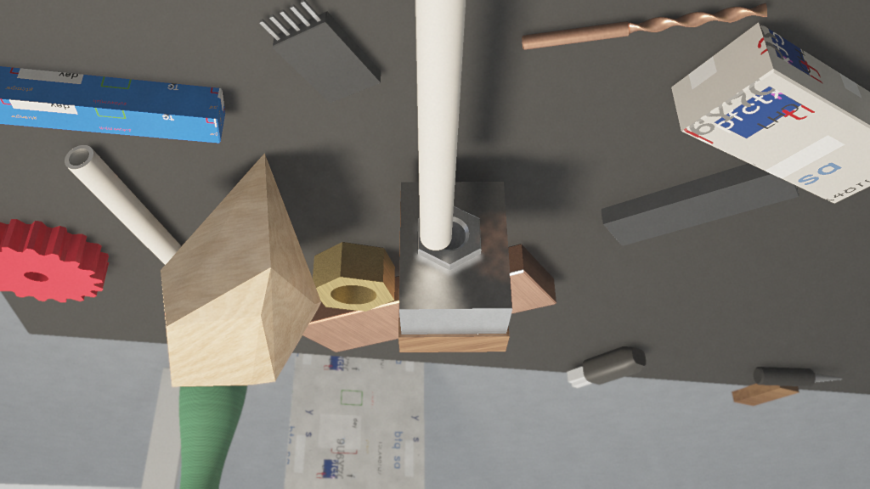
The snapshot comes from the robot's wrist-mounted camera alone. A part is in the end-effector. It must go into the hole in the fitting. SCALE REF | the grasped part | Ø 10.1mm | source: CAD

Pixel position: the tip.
(435, 236)
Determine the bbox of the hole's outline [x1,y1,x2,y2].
[432, 219, 465, 247]
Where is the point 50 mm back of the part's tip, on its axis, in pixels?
(437, 141)
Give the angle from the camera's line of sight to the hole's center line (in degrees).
29.8°
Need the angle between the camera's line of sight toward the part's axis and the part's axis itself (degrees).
29.6°
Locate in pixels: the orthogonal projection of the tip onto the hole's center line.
(449, 227)
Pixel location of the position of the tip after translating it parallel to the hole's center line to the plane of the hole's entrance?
(435, 242)
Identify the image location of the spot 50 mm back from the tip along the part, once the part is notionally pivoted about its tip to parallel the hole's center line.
(437, 141)
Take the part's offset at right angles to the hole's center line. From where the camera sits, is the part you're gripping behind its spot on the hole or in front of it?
In front
